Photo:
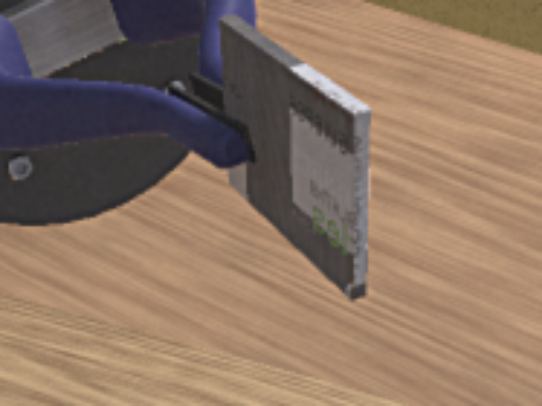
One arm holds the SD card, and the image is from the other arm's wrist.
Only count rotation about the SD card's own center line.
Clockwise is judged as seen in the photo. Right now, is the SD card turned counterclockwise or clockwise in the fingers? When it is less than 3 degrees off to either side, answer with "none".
clockwise

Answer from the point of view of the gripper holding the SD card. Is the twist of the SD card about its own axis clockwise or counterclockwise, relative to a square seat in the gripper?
counterclockwise
